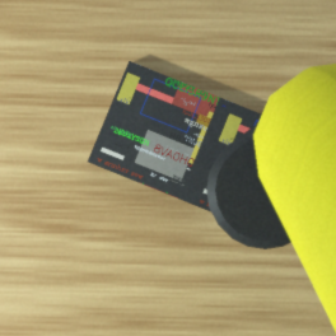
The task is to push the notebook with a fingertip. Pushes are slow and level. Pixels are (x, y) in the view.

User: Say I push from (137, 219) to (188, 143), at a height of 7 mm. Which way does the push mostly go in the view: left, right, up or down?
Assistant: up

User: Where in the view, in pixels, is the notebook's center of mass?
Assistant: (187, 143)

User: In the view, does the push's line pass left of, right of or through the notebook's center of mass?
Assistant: Through it

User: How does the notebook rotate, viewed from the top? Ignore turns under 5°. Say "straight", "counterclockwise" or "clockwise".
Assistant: straight
